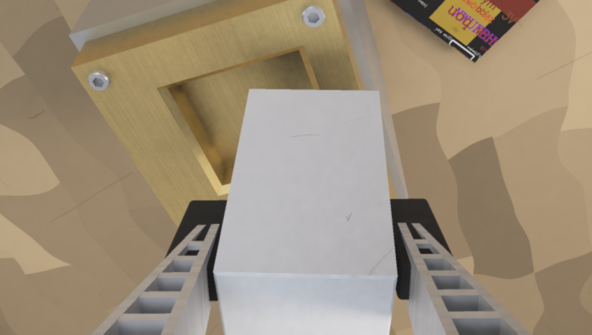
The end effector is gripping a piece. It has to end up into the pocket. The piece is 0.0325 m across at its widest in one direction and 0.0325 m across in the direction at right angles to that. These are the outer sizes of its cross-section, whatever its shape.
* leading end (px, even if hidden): [313, 139]
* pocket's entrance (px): [256, 127]
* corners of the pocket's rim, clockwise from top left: [166, 92], [298, 53], [338, 160], [221, 189]
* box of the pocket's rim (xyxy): [166, 53, 338, 189]
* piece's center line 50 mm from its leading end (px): [307, 288]
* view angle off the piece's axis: 38°
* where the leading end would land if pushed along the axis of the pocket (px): [313, 114]
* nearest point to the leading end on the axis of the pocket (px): [254, 153]
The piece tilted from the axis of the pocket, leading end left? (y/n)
no
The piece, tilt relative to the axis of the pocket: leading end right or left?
right
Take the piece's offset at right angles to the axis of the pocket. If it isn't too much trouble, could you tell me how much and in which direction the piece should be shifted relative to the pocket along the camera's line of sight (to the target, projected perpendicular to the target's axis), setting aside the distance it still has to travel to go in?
5.5 mm away from the camera
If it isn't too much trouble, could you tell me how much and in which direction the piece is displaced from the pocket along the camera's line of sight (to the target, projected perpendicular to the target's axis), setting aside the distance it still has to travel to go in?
5.5 mm toward the camera
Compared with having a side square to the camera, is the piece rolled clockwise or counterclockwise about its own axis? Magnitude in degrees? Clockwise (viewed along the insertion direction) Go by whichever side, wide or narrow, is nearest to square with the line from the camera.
counterclockwise, 2°
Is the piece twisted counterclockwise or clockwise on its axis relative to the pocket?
clockwise
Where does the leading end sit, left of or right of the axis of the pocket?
right
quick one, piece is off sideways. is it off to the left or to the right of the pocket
to the right
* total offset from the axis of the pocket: 17.0 mm
